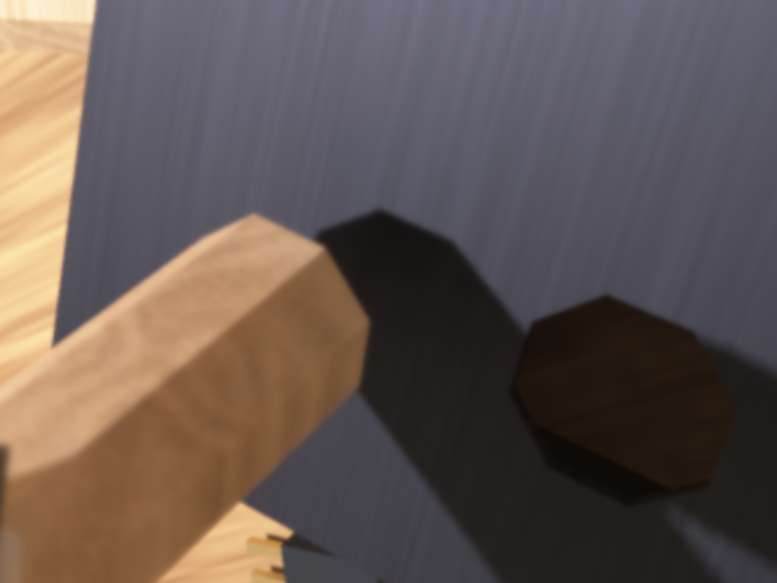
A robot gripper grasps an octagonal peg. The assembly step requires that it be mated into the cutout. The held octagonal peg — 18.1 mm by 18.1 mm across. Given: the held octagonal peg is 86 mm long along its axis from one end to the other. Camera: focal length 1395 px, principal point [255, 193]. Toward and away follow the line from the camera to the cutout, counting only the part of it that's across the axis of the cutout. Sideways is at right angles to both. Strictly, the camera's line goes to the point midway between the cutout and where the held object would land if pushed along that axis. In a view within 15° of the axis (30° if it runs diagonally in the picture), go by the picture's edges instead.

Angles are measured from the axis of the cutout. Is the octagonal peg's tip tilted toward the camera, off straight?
Yes.

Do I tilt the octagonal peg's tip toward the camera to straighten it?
No.

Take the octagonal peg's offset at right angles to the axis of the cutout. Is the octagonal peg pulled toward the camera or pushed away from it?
pushed

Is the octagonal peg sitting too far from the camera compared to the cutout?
Yes

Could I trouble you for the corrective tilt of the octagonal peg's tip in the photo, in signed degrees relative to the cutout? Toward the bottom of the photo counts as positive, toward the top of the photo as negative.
+2°

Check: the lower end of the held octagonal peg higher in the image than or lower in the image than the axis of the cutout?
higher

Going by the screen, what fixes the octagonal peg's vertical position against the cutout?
Bring it lower
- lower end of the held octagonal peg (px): [280, 310]
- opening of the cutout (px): [617, 402]
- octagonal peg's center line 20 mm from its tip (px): [138, 430]
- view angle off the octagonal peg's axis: 49°
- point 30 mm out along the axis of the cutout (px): [485, 577]
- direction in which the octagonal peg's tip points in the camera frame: [0.59, -0.43, 0.69]
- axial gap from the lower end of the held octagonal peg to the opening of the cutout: 12 mm
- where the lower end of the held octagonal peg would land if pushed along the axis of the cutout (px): [341, 266]
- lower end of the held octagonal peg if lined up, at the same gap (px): [572, 462]
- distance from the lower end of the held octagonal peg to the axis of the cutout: 29 mm
